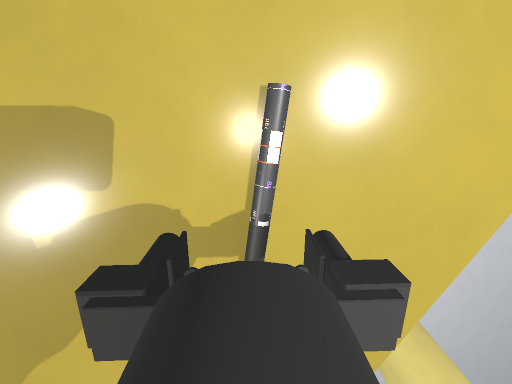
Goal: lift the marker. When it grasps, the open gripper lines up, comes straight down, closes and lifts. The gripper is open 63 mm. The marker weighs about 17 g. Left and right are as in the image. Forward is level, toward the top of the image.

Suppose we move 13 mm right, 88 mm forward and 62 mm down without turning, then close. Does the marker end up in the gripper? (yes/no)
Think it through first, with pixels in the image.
Open fingertips: [217, 88] and [309, 88]
Their height above the table: 6 mm
Way in: clear.
The fingers overlap it by 10 mm from their tips.
Width at the pads: 15 mm
Once gripped, the pads press on it head-on.
Weight: about 17 g
Center of mass: [265, 185], 65 mm horizontally from the middle of where it's gripped
The pads can hold that.
Answer: yes

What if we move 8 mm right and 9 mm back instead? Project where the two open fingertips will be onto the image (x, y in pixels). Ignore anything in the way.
[204, 264] and [318, 262]

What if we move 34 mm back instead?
[192, 303] and [301, 300]

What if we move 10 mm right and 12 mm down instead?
[210, 240] and [317, 238]

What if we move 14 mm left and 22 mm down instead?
[173, 232] and [274, 230]

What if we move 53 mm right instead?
[286, 248] and [398, 246]

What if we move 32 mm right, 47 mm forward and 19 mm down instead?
[246, 158] and [356, 157]

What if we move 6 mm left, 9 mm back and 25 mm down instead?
[188, 243] and [285, 242]

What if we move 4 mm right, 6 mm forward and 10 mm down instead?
[198, 233] and [308, 231]
